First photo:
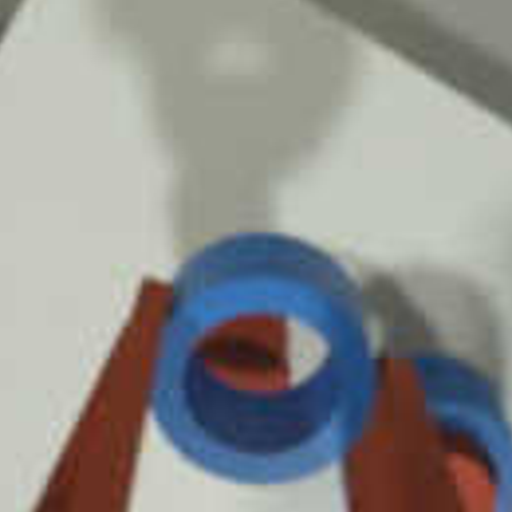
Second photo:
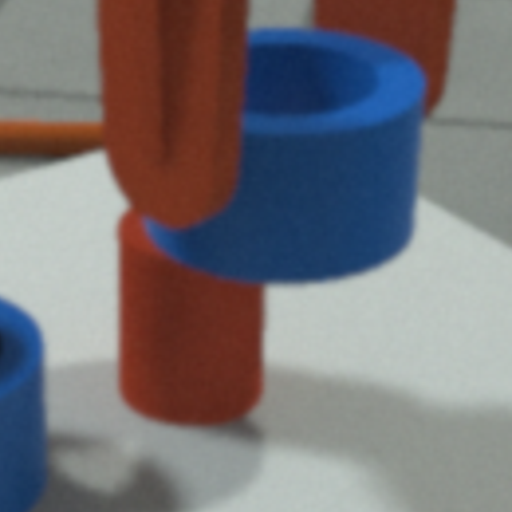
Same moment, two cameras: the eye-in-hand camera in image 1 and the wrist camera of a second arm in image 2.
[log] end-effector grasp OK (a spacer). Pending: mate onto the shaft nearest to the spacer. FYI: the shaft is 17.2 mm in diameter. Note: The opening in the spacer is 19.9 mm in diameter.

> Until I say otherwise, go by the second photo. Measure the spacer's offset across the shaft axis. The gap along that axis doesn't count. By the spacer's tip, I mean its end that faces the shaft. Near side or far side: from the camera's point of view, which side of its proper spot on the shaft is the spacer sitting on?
Near side
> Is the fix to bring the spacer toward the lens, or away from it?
Away from the lens, 8.5 mm.
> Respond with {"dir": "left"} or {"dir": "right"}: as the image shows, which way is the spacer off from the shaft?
{"dir": "right"}
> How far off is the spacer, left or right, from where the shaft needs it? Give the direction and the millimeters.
9.5 mm right
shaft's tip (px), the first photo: (233, 390)
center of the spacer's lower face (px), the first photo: (261, 328)
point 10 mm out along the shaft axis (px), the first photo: (232, 423)
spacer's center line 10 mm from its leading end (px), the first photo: (261, 359)
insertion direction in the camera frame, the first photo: [0.02, -0.31, 0.95]
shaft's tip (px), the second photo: (192, 224)
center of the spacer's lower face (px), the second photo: (277, 223)
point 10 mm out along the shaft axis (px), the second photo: (192, 146)
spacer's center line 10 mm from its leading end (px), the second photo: (280, 140)
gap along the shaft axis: 4.7 mm
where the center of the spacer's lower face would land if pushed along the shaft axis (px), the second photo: (276, 261)
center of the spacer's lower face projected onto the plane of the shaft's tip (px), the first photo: (261, 314)
